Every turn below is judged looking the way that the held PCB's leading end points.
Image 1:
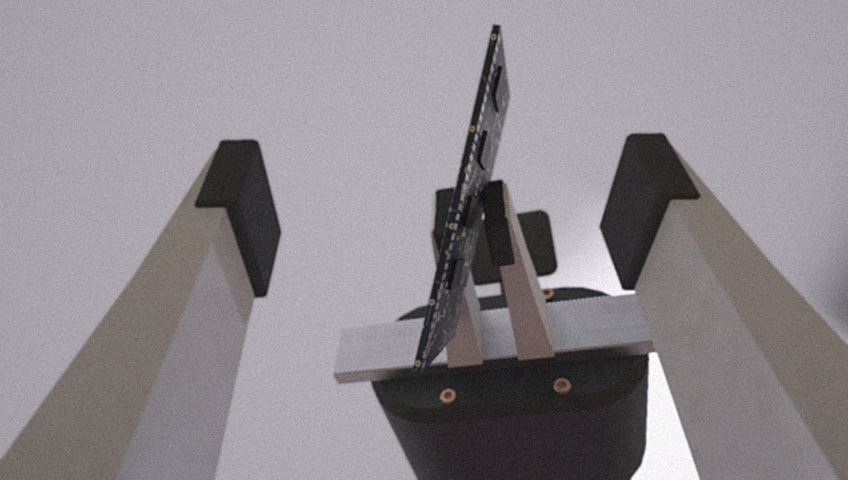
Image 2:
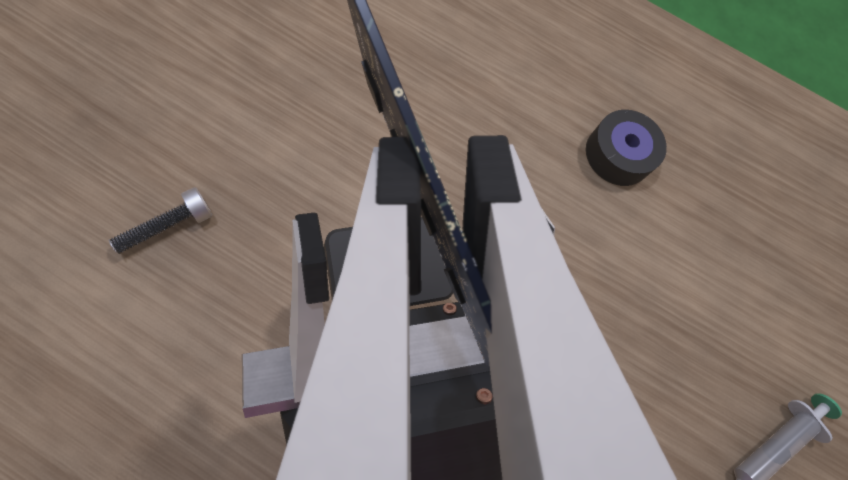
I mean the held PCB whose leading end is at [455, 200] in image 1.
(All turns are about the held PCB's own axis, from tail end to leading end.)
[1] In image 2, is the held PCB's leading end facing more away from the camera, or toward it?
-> away

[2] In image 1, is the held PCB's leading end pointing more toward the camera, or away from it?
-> toward

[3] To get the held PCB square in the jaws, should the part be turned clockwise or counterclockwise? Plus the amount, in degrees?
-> clockwise, 21°

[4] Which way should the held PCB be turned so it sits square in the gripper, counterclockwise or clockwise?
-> clockwise
